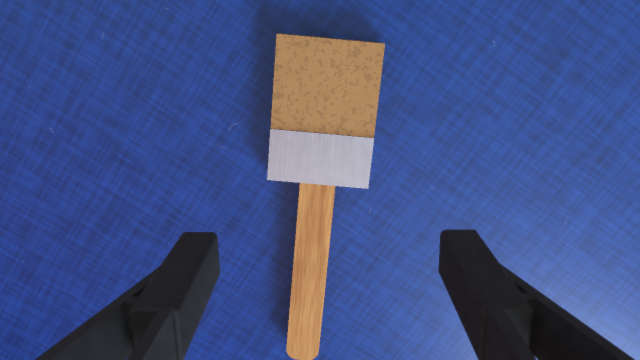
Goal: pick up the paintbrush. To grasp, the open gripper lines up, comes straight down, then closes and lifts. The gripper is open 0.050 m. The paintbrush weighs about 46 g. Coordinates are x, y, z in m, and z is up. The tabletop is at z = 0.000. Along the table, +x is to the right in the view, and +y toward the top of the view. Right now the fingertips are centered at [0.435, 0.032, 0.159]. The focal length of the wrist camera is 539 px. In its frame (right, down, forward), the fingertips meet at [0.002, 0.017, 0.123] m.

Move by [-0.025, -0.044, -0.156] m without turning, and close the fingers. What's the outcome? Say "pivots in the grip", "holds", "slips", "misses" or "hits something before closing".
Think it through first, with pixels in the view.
Open fingertips: [232, 208] and [327, 207]
Their height above the table: 0.003 m
Way in: a finger hits the paintbrush at [328, 204].
Answer: hits something before closing

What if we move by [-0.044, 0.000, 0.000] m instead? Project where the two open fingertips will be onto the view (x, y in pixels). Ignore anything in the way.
[26, 253] and [244, 251]
